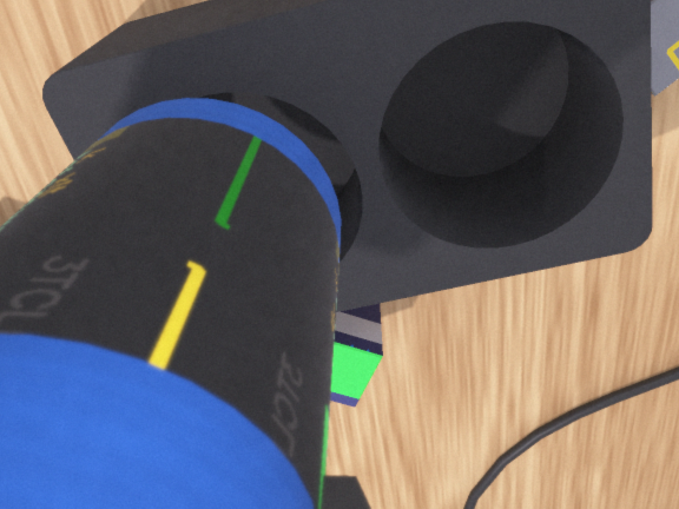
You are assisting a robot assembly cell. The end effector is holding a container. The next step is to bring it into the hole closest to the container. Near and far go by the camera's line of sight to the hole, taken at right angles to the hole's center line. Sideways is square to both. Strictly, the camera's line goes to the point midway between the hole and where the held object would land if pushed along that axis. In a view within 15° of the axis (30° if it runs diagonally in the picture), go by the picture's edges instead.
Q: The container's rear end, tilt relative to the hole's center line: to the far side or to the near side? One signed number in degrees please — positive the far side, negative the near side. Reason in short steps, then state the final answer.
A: Leading end at [212, 221]
50 mm back along its center line: [149, 357]
If it were straight, that would be at [155, 369]
The difference has a component of 8.9 px to the near side
At about 4.28 px/mm, that's 8.9 / 4.28 = 2.1 mm
Its rear end leans asin(2.1 / 50) = 2° that way, so its leading end points to the far side
=> -2
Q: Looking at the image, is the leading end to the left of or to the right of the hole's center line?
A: left
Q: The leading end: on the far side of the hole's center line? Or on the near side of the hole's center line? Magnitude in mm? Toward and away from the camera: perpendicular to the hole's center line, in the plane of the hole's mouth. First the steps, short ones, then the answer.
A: Leading end at [212, 221], hole at [246, 204]
Gap along the axis ≈ 20.2 mm
Pushed straight in, it lands at [227, 184]
Its miss has a component of 12.9 px to the near side
Scale that way ≈ 3.2 px/mm
Offset = 12.9 / 3.2 = 4.0 mm
=> near side, 4.0 mm
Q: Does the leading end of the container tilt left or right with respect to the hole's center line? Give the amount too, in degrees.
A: right, 2°
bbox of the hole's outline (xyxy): [128, 93, 361, 296]
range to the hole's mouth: 17.2 cm
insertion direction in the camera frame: [-0.01, -0.51, 0.86]
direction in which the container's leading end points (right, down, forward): [0.00, -0.46, 0.89]
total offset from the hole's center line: 7.8 mm
